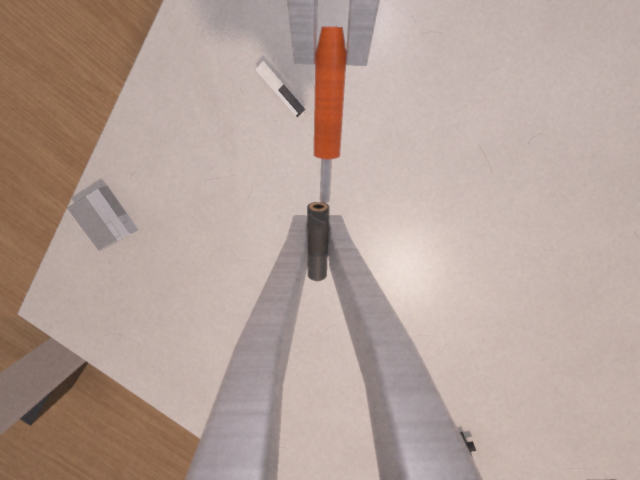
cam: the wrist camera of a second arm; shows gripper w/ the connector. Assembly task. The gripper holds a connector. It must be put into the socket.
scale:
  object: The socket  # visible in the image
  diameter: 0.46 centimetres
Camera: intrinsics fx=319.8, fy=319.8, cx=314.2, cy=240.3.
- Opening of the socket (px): (318, 206)
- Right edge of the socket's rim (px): (324, 206)
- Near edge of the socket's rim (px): (318, 209)
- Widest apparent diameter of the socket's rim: 12 px
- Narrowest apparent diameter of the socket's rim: 5 px
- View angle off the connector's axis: 64.9°
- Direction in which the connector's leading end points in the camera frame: [-0.02, 0.85, 0.53]
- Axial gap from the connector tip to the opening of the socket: 0.9 mm
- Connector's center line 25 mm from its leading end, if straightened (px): (326, 134)
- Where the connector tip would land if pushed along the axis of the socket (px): (324, 203)

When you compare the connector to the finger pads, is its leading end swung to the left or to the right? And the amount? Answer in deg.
0.0°

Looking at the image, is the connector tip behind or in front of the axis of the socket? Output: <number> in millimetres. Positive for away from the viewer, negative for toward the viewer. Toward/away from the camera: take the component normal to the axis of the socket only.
+2.6

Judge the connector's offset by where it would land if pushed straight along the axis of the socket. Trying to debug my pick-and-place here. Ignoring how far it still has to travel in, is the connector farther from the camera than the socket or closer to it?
Farther

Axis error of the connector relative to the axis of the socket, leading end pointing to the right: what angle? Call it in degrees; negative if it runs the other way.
-0.7

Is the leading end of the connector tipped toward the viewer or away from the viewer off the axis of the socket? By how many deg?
Toward, 0.3°

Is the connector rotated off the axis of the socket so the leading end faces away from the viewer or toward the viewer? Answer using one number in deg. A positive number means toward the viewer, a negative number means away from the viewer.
+0.3
